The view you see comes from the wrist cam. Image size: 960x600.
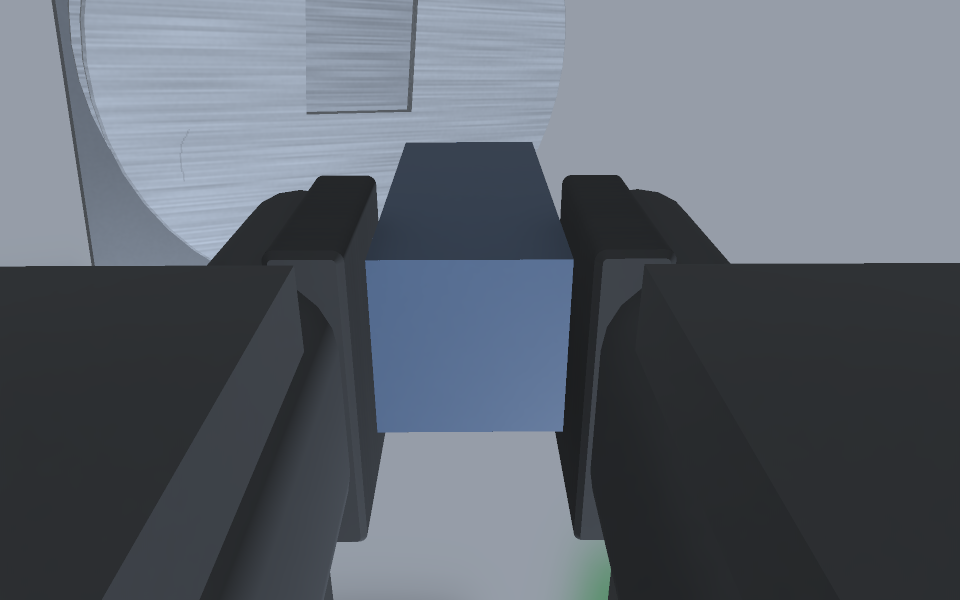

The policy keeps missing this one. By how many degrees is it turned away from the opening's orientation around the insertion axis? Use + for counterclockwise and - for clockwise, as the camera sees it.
5°
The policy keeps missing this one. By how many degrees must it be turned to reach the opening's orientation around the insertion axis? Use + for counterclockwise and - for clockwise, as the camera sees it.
-5°
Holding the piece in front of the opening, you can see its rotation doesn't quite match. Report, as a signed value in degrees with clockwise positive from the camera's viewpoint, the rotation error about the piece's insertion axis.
-5 degrees
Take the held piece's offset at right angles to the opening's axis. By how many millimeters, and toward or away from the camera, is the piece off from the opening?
7.8 mm away from the camera.
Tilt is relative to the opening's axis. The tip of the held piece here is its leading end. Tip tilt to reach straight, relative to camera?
29° toward the camera.
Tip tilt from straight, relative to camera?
29° away from the camera.
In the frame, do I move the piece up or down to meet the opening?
up
